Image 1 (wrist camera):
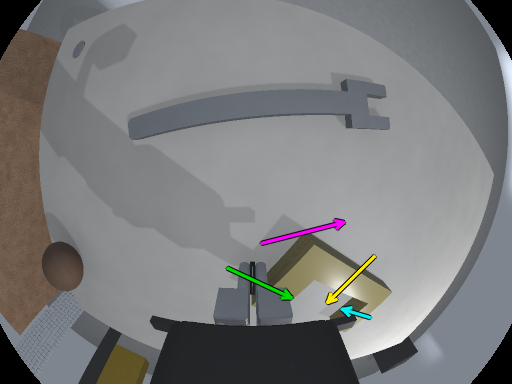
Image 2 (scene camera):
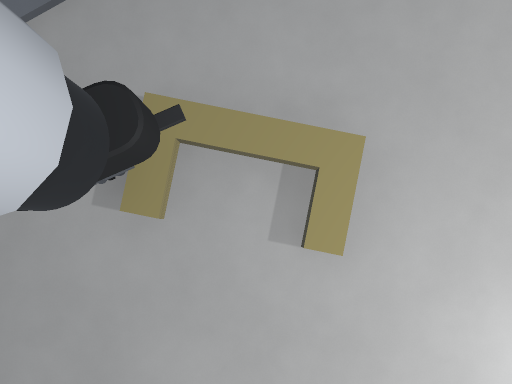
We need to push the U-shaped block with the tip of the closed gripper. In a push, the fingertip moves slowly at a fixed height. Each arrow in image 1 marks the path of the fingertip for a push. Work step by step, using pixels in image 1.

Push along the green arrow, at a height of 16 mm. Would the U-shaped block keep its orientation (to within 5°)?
Center of mass: (339, 289)
Path: (227, 268) to (291, 297)
Looking along the push, its line passes 29 mm right of the center of mass.
Pushing on the right turns it counterclockwise.
Answer: No.
